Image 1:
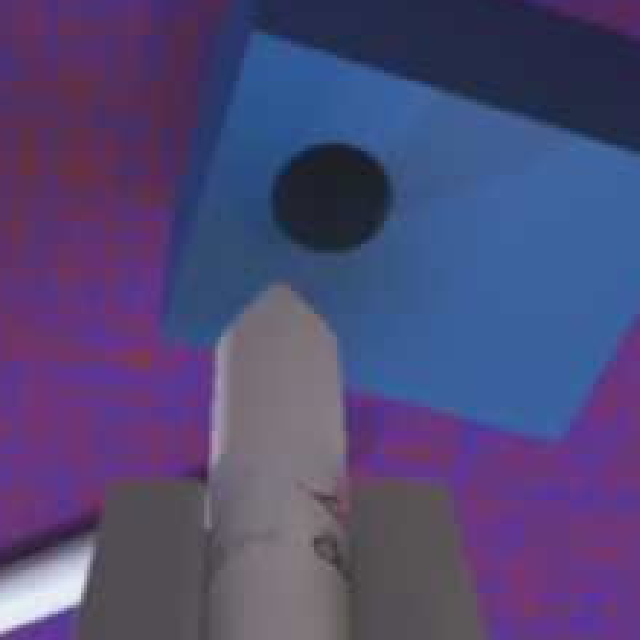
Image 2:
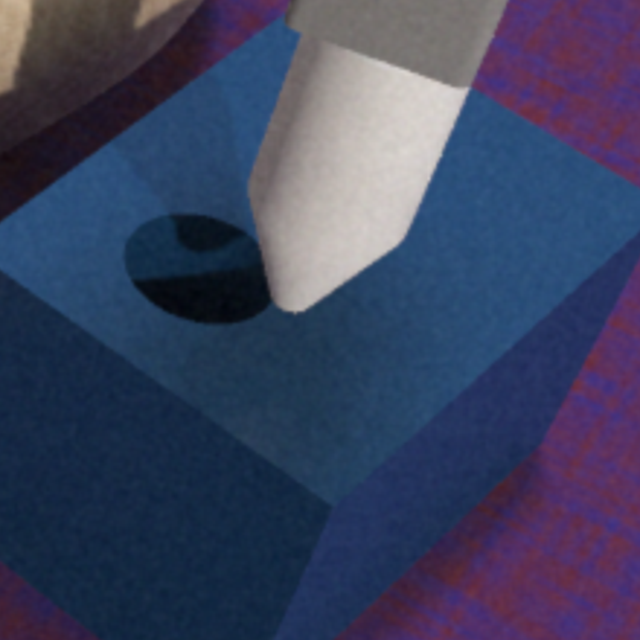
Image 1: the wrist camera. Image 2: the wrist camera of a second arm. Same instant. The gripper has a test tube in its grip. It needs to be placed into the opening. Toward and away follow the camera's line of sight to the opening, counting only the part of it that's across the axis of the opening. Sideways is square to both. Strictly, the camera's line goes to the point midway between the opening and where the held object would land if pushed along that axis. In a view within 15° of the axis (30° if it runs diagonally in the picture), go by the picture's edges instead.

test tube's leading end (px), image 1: [278, 295]
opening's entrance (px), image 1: [331, 199]
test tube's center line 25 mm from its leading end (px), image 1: [278, 415]
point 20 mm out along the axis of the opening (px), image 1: [336, 286]
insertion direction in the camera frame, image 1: [0.00, -0.71, 0.70]
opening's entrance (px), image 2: [200, 268]
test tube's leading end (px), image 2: [290, 297]
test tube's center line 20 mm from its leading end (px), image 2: [347, 153]
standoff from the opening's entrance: 7 mm
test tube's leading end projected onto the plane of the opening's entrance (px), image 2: [271, 347]
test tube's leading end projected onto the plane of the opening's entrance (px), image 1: [278, 265]
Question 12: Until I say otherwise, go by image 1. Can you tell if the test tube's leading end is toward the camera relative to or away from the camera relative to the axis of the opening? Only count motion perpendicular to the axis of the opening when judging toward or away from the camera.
away
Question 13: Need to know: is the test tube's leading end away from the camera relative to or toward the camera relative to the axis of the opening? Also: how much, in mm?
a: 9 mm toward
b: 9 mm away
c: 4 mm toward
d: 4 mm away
b
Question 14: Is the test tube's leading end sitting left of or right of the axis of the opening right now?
left
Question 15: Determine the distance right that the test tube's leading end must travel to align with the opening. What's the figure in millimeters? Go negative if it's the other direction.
+7
